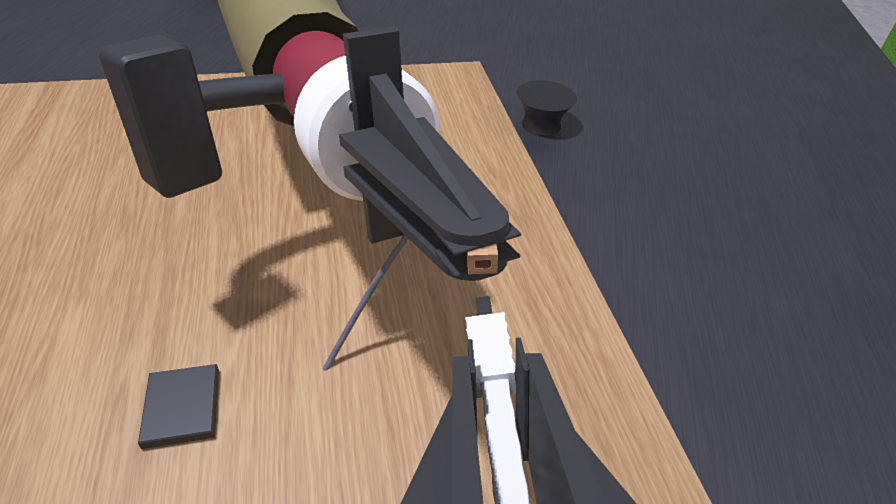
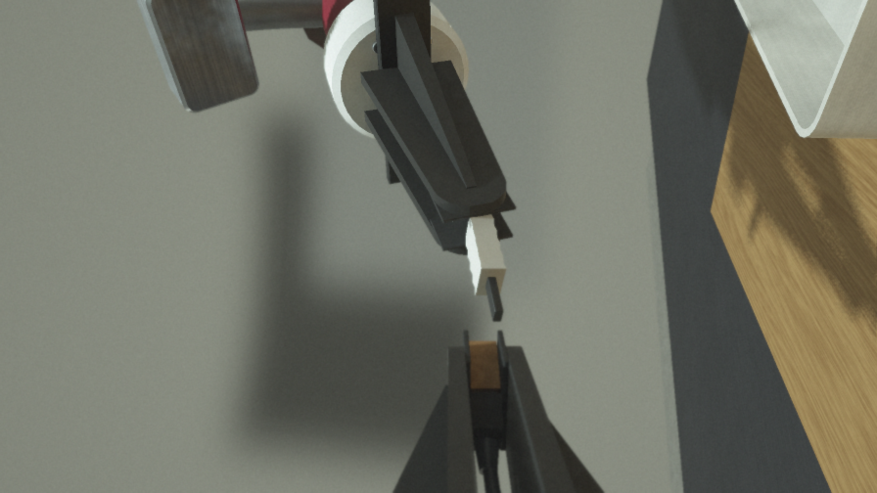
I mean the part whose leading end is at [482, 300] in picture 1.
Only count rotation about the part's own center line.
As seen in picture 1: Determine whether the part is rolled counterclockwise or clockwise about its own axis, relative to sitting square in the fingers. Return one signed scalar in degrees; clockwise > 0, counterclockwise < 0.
-6

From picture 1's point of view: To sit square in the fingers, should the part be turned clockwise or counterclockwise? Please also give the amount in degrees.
clockwise, 6°

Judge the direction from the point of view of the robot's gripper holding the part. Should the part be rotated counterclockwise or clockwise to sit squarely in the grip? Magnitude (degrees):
clockwise, 6°
